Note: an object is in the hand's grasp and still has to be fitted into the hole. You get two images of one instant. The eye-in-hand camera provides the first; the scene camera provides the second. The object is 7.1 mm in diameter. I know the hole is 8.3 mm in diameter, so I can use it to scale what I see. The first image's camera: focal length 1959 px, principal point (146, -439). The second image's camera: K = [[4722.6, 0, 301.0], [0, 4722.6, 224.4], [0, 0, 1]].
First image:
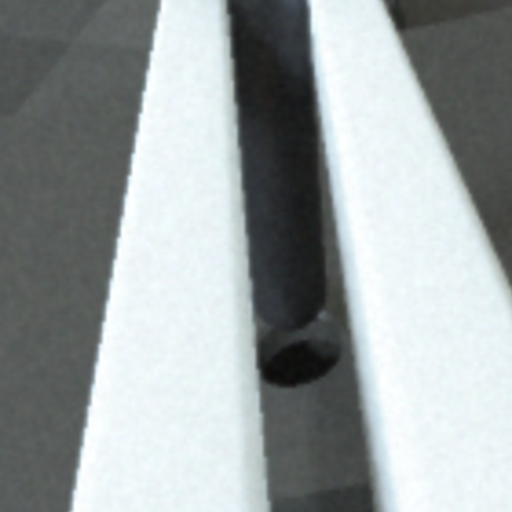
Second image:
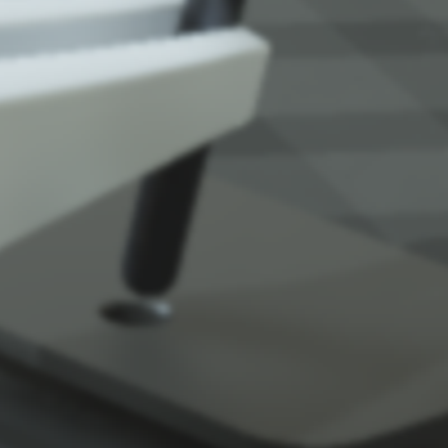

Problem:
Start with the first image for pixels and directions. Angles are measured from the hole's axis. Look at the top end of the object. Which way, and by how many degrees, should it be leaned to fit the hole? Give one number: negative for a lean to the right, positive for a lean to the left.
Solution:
+11°
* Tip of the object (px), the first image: (289, 319)
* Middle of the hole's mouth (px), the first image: (297, 347)
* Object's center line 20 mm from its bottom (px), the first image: (277, 136)
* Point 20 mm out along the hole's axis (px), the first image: (240, 171)
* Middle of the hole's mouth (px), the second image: (135, 313)
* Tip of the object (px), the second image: (143, 294)
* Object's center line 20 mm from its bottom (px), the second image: (179, 146)
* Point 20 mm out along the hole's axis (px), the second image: (146, 153)
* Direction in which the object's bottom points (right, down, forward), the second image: [-0.22, 0.87, 0.44]
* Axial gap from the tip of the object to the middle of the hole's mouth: 2.1 mm
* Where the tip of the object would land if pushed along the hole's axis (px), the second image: (142, 310)
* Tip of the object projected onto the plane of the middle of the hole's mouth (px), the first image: (295, 337)

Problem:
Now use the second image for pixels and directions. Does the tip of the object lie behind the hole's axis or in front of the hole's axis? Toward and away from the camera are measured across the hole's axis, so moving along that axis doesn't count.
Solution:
Behind
